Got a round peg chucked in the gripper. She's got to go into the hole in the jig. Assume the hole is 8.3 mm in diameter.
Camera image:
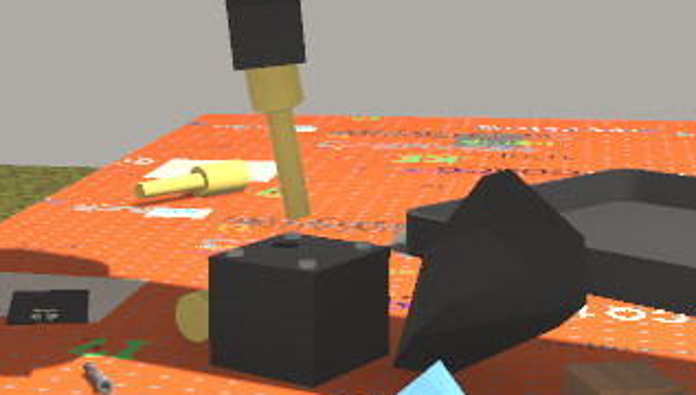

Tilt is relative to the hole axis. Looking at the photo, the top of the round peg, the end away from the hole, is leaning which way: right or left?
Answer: left
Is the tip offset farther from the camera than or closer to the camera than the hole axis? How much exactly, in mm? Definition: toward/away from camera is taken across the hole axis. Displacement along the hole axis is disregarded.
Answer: Unclear from this view: probably between 3 mm closer and 9 mm farther. I'd look again from closer, or from another side.
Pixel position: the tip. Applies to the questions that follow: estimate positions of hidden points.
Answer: (298, 214)
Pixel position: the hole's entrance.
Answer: (285, 245)
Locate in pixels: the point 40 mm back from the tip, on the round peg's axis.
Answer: (274, 85)
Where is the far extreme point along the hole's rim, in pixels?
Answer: (285, 241)
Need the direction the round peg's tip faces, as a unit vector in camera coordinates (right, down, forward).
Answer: [0.22, 0.93, 0.30]
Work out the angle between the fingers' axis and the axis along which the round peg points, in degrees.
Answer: 5°
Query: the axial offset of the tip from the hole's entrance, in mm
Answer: 9 mm
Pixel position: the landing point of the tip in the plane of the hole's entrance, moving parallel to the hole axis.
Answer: (298, 243)
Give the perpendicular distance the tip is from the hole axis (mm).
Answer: 4 mm
